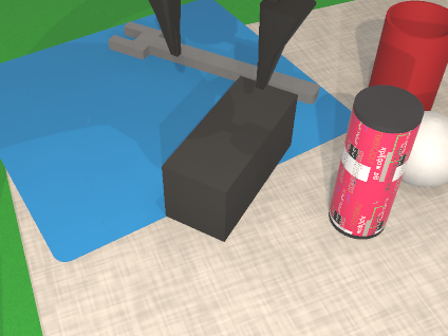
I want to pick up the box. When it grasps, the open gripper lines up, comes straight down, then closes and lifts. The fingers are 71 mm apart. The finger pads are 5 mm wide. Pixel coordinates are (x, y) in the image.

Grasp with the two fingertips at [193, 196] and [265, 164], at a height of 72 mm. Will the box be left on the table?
Yes
